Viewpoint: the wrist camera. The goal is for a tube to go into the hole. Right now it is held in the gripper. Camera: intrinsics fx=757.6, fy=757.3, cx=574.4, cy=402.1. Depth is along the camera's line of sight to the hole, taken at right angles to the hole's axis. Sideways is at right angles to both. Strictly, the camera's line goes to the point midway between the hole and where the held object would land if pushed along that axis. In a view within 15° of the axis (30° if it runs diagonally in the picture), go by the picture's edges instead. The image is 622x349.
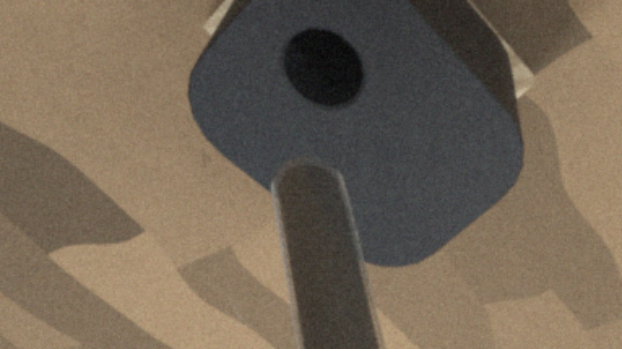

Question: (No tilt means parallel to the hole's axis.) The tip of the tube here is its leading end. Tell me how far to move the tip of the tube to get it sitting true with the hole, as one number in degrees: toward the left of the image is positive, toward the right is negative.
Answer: -15°
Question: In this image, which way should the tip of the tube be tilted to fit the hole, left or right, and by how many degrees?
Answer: Right, 15 degrees
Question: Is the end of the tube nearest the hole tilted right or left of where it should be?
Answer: left
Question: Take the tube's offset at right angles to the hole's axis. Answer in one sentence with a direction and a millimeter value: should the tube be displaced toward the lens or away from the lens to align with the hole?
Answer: It should be displaced 4.3 mm toward the lens.
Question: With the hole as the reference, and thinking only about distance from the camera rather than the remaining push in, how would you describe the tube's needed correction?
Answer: Closer to the camera
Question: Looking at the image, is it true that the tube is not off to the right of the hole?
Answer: No
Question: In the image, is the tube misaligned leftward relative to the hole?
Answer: No
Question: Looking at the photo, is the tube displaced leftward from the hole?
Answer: No
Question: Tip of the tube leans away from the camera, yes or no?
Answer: No
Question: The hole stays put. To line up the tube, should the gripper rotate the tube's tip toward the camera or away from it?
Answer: Rotate the tip 4° away from the camera.
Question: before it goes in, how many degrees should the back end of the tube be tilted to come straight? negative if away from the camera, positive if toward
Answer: +4°
